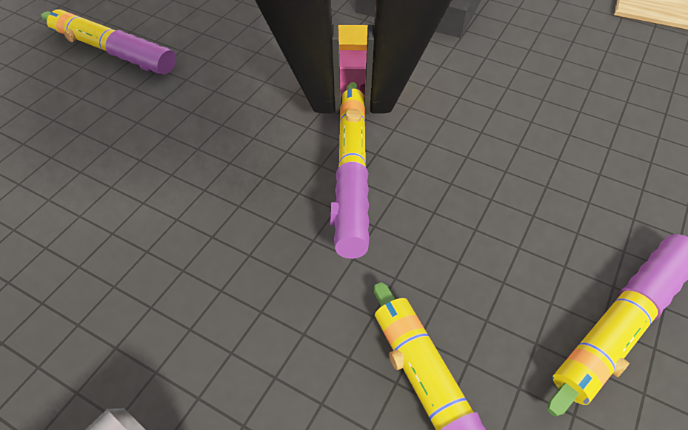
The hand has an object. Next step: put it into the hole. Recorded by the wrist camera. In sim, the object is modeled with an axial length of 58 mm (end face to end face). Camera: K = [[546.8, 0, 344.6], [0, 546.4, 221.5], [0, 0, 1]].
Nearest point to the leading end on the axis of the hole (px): (365, 93)
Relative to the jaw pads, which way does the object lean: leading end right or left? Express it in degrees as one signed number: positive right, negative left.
0
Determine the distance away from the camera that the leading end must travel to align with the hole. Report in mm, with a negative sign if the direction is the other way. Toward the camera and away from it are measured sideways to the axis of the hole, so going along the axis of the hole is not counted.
3.2
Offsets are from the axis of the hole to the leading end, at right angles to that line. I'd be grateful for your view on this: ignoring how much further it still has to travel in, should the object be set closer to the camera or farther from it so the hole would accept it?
farther
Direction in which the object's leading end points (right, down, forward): [0.01, -0.80, 0.61]
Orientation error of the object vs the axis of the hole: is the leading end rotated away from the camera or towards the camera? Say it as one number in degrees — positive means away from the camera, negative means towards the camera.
0
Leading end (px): (352, 85)
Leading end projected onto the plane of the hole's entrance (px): (352, 80)
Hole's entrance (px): (365, 89)
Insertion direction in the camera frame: [0.01, -0.80, 0.61]
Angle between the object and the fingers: 74°
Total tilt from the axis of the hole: 0°
